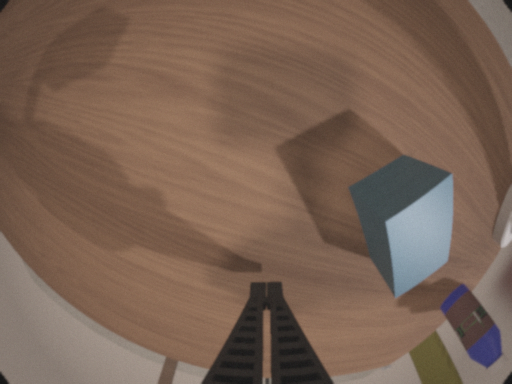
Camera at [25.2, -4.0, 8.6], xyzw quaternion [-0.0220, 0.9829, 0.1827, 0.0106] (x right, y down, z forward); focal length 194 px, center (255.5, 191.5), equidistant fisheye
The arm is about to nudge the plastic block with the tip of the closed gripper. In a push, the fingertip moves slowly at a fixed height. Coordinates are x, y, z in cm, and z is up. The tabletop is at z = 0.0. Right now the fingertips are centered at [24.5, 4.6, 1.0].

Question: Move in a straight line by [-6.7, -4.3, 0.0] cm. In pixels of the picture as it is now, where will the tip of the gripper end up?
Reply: [393, 222]

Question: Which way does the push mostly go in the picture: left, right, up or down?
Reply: right

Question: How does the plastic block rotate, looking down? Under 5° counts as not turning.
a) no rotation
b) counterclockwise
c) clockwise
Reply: a
